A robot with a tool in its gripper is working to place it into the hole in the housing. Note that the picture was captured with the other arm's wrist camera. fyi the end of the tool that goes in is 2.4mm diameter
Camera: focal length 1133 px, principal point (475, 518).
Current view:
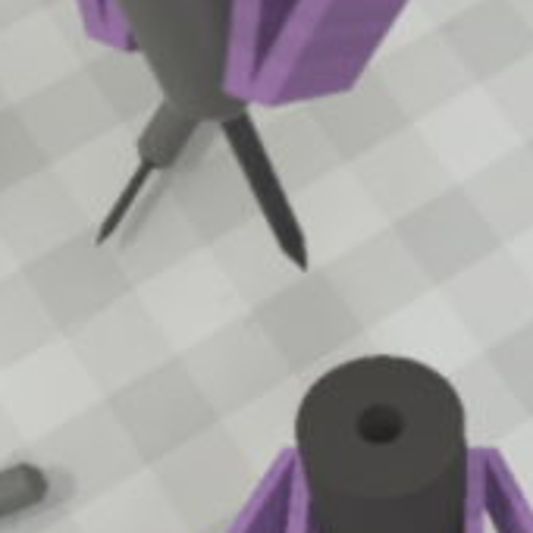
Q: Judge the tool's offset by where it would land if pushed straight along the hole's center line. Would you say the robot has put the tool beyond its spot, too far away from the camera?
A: Yes

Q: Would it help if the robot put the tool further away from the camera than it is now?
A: No

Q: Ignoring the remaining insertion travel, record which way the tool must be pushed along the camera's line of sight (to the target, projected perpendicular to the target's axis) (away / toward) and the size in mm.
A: Toward, 3.6 mm

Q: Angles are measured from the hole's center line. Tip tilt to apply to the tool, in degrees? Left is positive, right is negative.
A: +10°

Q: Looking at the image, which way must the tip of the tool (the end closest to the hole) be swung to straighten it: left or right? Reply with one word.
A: left

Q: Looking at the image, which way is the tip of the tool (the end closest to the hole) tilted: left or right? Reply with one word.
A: right

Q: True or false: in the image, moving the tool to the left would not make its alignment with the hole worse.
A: False

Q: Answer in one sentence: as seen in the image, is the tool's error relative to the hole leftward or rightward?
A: Its error is leftward.

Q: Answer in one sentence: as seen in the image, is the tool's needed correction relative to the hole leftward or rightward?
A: Its needed correction is rightward.
